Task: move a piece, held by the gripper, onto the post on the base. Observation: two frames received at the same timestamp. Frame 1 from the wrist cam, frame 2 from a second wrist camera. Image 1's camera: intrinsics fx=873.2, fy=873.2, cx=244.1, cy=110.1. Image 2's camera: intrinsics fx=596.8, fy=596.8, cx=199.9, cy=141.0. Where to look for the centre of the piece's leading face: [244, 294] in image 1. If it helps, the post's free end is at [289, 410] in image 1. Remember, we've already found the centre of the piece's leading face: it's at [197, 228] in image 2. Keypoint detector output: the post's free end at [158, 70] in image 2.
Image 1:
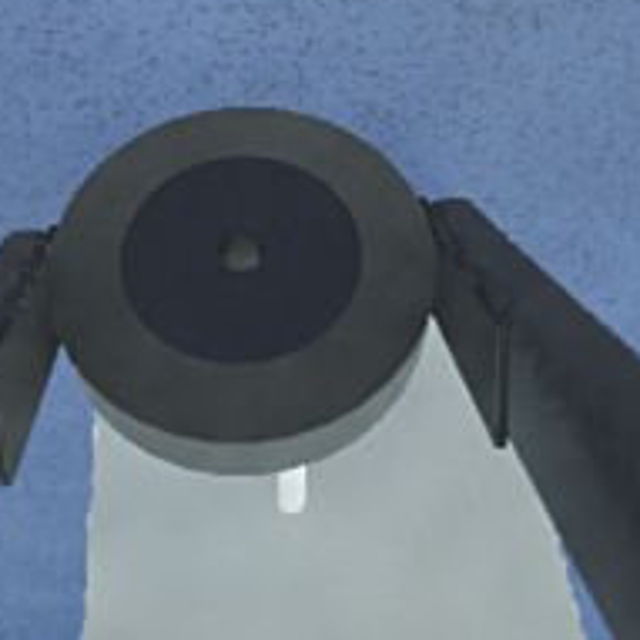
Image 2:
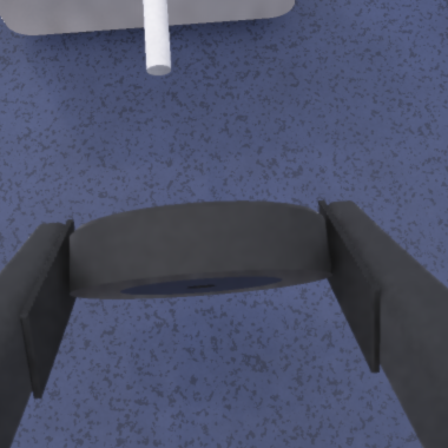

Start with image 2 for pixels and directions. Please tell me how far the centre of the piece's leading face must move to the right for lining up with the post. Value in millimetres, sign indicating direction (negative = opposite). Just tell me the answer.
-4.8
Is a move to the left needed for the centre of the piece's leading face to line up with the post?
yes
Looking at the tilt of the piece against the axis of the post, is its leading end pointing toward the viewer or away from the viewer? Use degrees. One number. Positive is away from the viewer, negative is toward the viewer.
0
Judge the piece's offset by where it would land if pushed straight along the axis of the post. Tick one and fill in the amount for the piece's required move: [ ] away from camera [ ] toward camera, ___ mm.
Toward camera, 2.2 mm
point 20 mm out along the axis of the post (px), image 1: [288, 342]
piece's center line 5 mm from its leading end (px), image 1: [242, 271]
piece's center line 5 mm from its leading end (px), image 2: [199, 259]
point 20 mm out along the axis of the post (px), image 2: [165, 181]
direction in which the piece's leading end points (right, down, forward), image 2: [-0.07, -0.95, 0.32]
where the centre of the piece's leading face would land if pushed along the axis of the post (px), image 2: [186, 74]
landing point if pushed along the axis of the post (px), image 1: [254, 396]
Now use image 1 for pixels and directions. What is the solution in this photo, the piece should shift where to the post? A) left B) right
B
